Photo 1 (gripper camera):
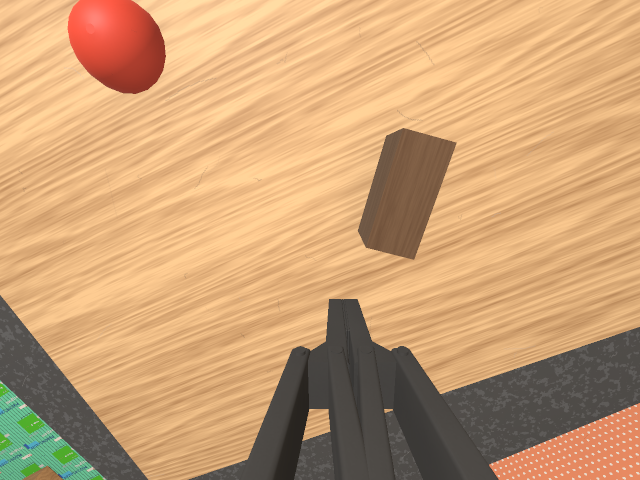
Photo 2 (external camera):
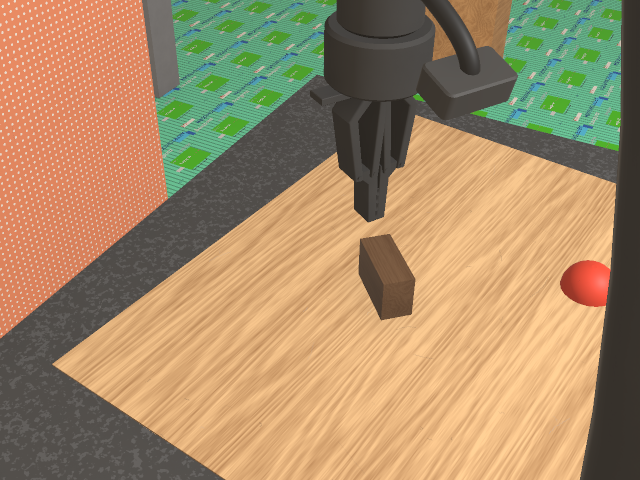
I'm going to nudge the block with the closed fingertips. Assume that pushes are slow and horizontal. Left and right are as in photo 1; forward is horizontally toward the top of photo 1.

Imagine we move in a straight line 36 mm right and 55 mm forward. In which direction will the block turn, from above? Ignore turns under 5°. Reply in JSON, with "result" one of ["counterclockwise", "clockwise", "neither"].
{"result": "counterclockwise"}

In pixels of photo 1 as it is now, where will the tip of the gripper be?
(411, 226)

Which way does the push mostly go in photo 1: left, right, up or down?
up

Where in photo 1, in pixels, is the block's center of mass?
(399, 193)
